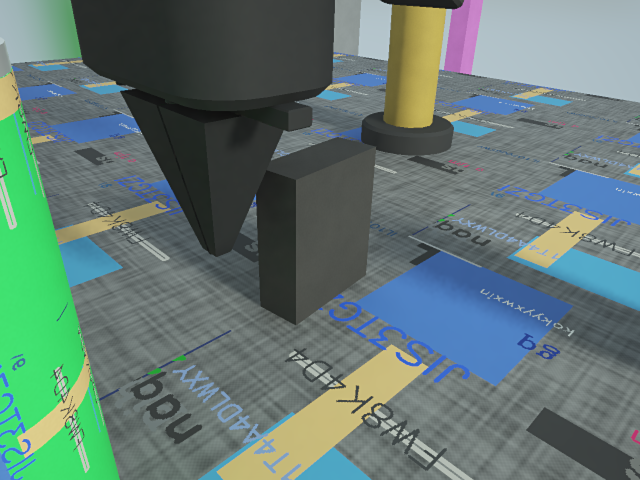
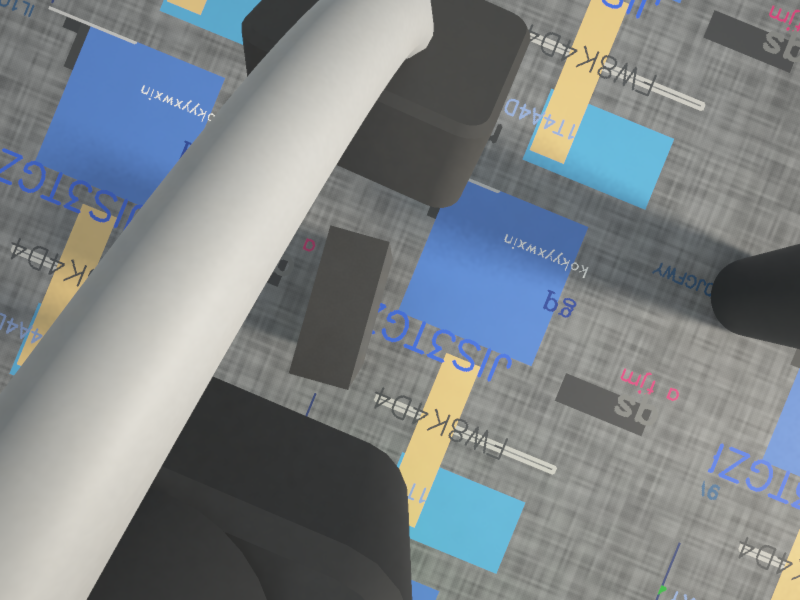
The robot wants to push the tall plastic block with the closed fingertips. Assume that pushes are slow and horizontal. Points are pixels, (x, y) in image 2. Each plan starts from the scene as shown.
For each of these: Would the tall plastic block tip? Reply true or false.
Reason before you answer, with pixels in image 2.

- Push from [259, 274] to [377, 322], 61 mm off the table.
Center of mass: [349, 306]
The push is 61 mm up, and the edge of the base is 12 mm past the center of mass.
Tipping takes table friction over about 0.2, and most tables have more.
Answer: true

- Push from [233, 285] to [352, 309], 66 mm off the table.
Center of mass: [349, 306]
The push is 66 mm up, and the edge of the base is 12 mm past the center of mass.
Tipping takes table friction over about 0.2, and most tables have more.
Answer: true
